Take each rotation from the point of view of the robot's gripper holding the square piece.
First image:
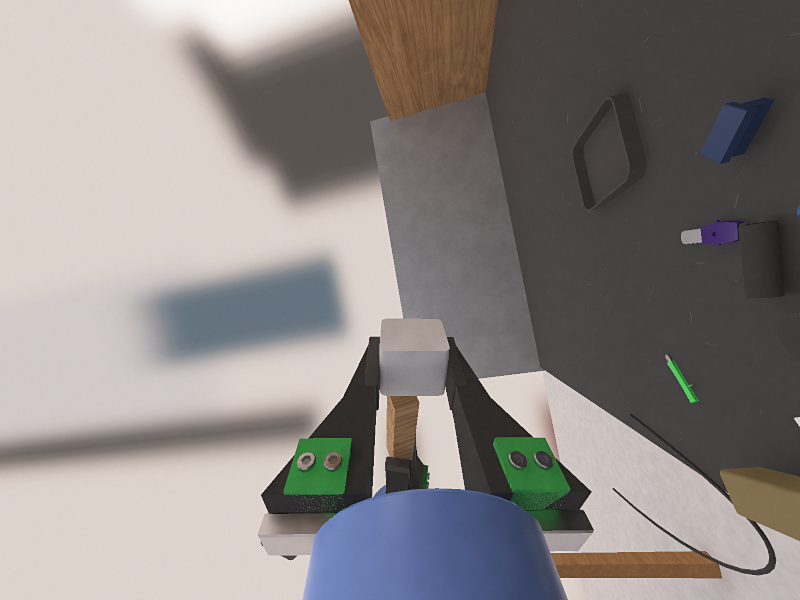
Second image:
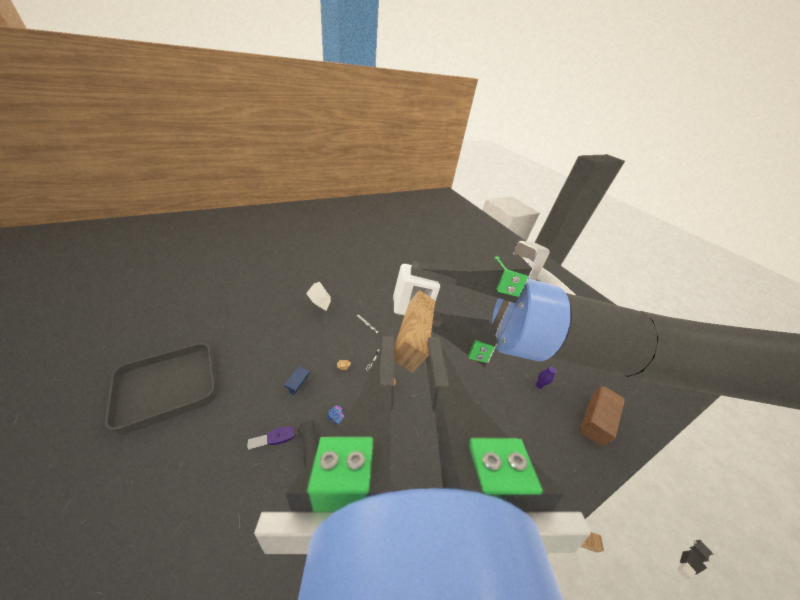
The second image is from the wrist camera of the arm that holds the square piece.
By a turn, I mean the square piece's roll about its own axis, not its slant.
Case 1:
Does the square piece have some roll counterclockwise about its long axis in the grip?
No

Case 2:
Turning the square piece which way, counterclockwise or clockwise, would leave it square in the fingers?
Counterclockwise

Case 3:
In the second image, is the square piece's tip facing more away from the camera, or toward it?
Away
